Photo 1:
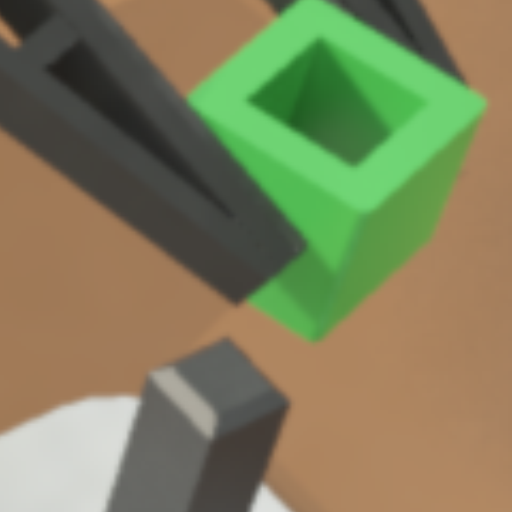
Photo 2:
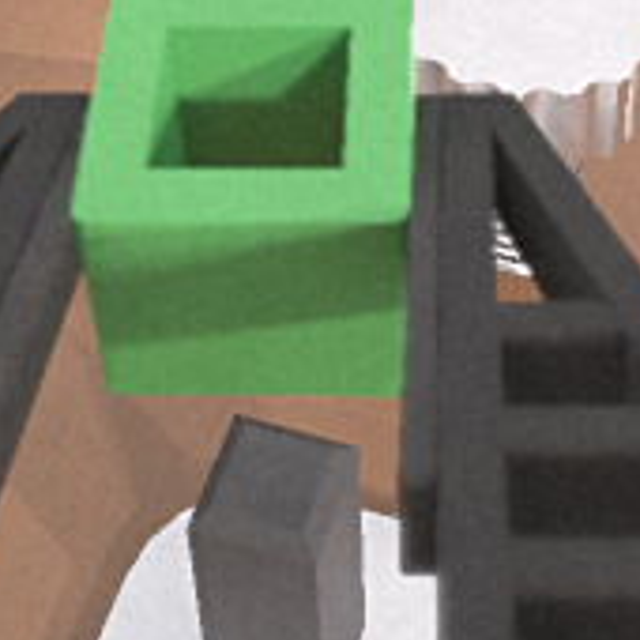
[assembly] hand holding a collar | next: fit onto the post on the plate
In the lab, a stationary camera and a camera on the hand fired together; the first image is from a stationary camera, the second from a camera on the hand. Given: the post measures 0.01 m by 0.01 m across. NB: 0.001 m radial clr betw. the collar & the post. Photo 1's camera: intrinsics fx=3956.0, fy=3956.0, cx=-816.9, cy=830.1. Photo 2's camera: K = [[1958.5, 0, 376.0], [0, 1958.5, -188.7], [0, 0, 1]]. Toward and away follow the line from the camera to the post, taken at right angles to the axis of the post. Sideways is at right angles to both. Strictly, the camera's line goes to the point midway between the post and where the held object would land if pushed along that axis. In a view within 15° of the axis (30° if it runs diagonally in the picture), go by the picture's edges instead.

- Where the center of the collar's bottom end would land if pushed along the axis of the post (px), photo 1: [233, 391]

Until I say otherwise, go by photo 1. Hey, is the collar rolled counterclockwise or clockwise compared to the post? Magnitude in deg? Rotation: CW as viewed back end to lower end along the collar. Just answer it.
16° counterclockwise

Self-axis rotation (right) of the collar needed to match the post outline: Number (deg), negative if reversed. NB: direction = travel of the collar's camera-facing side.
-16

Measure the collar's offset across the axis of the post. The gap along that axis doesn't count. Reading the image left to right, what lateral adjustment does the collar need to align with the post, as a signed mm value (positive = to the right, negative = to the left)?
-1 mm

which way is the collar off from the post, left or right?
right

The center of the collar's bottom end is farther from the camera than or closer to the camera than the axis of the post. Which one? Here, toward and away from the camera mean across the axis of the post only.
Closer

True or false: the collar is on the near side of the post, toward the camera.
True
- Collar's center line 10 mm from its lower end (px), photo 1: [315, 159]
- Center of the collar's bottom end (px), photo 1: [287, 235]
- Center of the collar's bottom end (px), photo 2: [269, 271]

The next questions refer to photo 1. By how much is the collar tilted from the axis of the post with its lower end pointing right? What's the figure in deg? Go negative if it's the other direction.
-1
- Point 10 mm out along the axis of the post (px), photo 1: [245, 308]
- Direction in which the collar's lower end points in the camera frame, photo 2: [0.03, 0.78, 0.63]
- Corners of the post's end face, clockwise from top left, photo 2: [244, 423], [334, 448], [302, 532], [210, 505]
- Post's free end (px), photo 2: [273, 476]
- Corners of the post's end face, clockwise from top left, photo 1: [171, 367], [228, 340], [274, 388], [216, 415]
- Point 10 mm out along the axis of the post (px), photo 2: [266, 398]
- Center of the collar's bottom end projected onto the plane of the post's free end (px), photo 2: [284, 454]
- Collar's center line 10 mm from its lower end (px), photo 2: [259, 173]
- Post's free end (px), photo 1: [222, 377]
